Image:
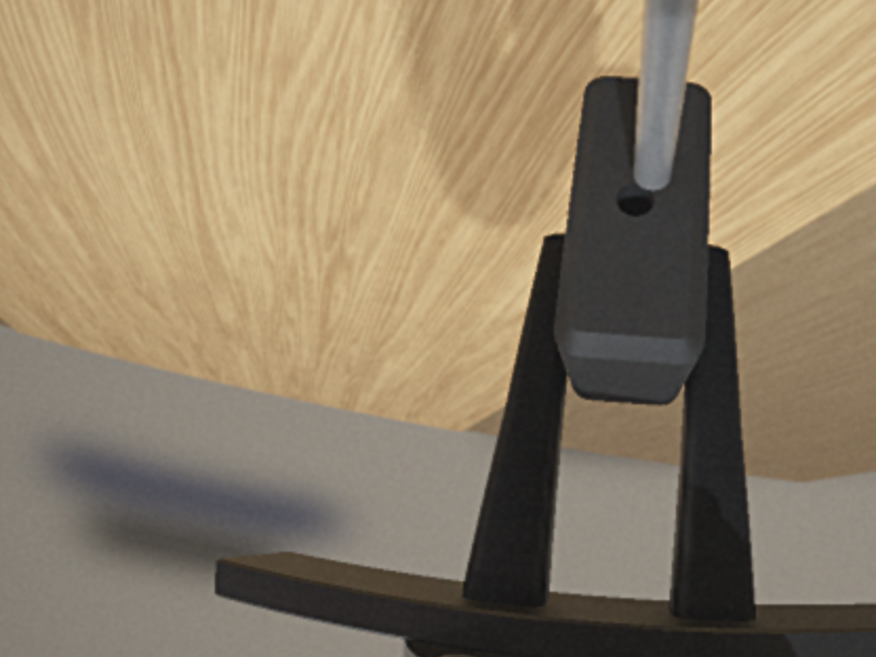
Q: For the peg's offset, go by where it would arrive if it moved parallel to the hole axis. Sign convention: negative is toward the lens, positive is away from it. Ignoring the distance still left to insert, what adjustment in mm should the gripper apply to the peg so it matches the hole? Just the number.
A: -2

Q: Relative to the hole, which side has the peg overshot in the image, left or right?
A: Right
